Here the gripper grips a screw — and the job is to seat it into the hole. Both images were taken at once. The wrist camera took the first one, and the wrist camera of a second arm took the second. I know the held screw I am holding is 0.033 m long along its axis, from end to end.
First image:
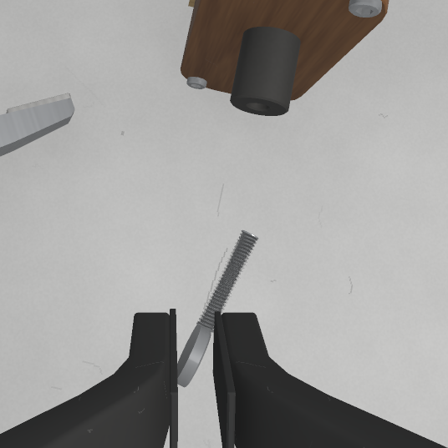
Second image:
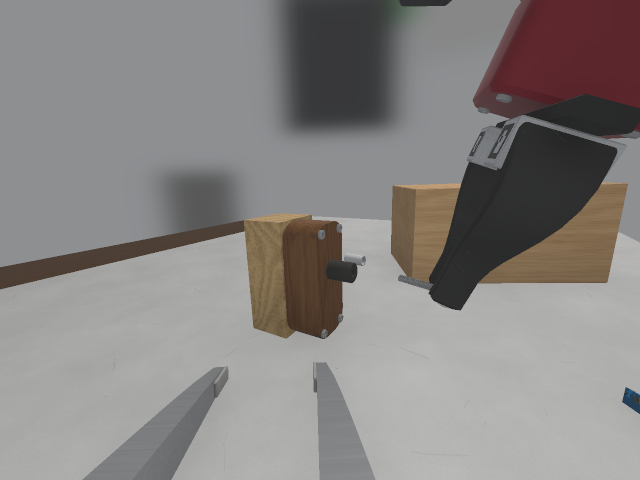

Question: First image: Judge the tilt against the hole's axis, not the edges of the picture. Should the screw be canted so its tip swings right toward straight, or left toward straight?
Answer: Left
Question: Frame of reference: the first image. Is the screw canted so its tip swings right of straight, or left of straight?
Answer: Right
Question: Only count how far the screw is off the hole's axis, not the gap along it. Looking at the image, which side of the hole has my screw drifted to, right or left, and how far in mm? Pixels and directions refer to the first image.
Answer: Right, 3.1 mm
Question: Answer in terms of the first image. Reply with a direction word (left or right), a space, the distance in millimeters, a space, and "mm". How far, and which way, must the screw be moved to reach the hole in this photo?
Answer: left 3.1 mm
